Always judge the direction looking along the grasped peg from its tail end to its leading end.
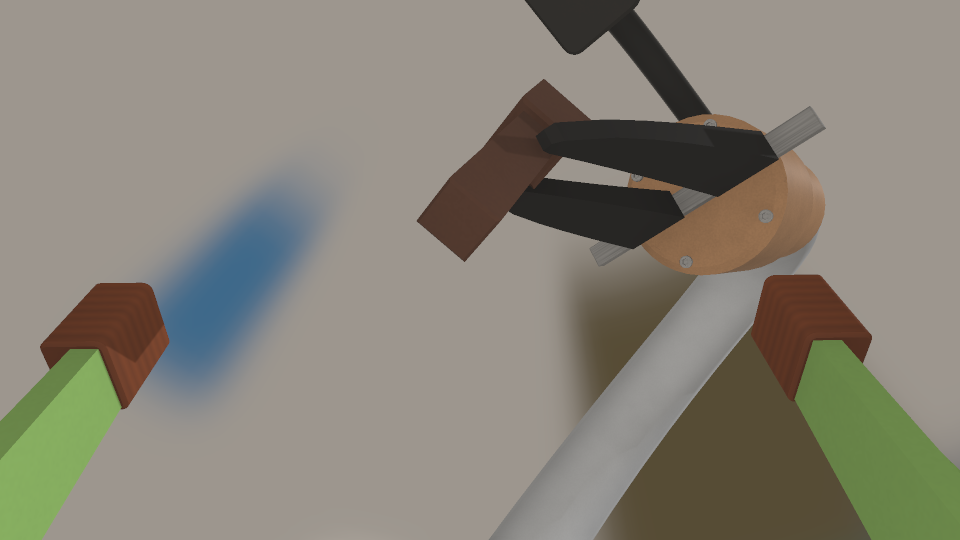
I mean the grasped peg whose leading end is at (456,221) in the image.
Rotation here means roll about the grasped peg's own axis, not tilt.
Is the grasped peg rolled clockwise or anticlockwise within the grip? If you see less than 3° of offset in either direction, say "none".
Clockwise
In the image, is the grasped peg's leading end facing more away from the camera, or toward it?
Toward
